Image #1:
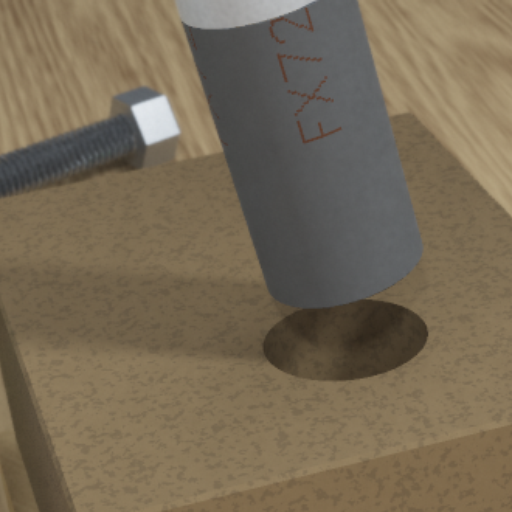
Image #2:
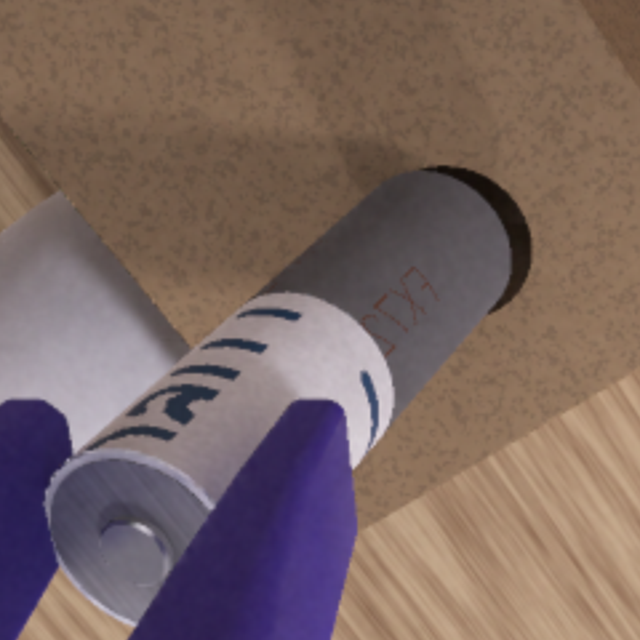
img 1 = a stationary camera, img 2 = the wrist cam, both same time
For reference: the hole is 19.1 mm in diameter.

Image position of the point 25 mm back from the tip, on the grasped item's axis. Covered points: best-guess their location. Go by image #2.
(342, 341)

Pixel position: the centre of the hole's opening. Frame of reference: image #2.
(452, 244)

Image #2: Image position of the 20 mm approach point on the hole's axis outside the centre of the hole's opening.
(410, 307)

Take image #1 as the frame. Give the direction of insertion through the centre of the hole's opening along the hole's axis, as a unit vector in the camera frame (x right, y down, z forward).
[0.10, 0.84, 0.54]

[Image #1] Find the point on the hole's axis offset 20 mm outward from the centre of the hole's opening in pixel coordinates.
(328, 178)

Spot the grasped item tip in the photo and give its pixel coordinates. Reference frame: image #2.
(435, 246)

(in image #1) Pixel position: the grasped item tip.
(345, 268)

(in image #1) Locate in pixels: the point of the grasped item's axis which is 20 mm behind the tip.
(298, 108)

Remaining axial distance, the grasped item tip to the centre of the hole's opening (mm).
8 mm

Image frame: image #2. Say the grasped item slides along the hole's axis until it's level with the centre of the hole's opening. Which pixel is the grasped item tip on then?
(451, 223)

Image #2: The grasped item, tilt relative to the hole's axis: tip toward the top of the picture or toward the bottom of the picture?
up

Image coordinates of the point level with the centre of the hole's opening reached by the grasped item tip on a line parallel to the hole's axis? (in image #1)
(351, 328)

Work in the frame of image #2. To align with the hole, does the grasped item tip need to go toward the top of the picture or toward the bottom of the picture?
down

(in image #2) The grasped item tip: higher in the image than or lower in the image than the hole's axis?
higher

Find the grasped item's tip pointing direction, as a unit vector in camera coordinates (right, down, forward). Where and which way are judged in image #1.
[0.26, 0.81, 0.53]

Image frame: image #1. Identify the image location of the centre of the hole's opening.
(345, 338)
